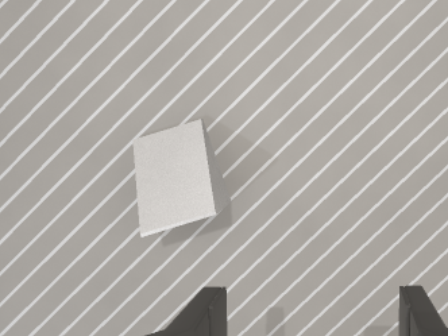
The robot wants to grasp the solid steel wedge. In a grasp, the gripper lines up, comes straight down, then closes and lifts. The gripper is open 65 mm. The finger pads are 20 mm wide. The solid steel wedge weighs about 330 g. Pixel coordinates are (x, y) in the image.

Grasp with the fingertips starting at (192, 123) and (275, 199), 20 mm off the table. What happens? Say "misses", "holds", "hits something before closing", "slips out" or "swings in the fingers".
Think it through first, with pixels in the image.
Way in: clear.
Between the pads: nothing. They close 6 mm short of it.
Answer: misses
